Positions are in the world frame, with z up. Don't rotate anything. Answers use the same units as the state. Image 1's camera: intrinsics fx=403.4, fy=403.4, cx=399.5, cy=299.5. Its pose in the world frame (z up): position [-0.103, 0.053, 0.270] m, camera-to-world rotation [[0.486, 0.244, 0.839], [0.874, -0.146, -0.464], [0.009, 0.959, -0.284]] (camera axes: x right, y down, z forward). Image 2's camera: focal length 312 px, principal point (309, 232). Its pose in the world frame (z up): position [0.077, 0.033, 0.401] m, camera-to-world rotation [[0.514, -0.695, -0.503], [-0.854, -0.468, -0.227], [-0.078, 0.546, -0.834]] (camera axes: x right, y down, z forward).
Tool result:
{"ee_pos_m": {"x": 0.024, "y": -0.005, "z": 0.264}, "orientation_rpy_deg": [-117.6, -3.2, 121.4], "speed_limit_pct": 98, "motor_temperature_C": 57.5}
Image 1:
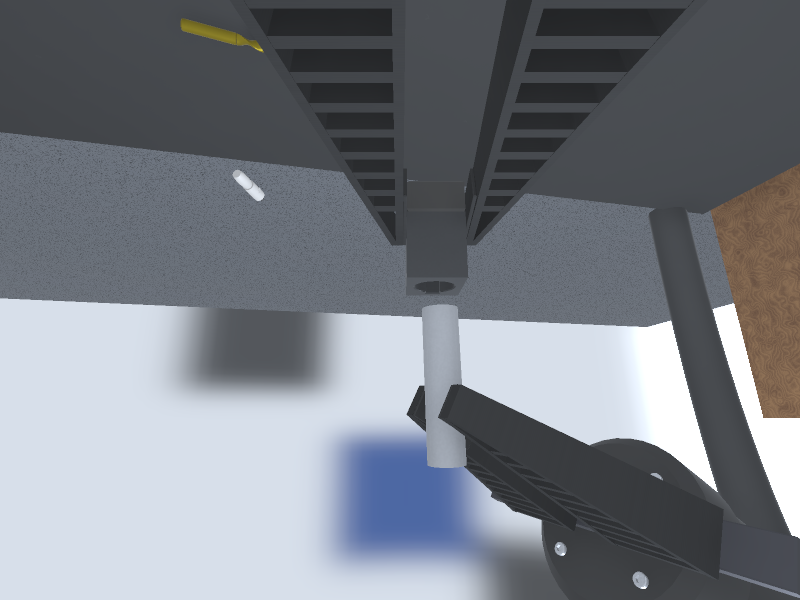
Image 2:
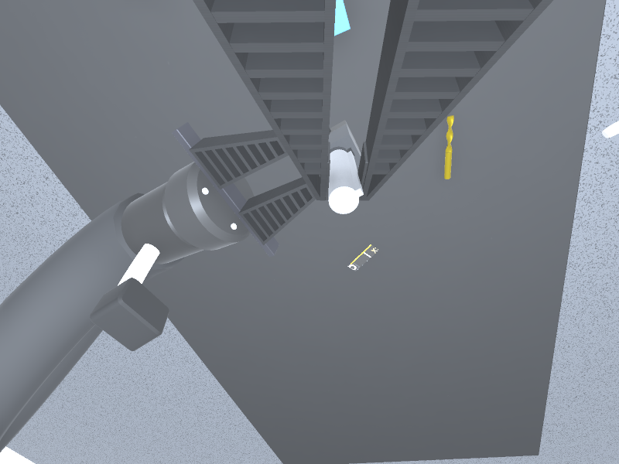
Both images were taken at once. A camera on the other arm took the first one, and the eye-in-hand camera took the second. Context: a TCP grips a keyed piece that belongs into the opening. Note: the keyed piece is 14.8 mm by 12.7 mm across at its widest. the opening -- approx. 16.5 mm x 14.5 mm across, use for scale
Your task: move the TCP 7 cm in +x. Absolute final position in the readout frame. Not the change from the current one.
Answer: {"x": 0.094, "y": -0.005, "z": 0.264}
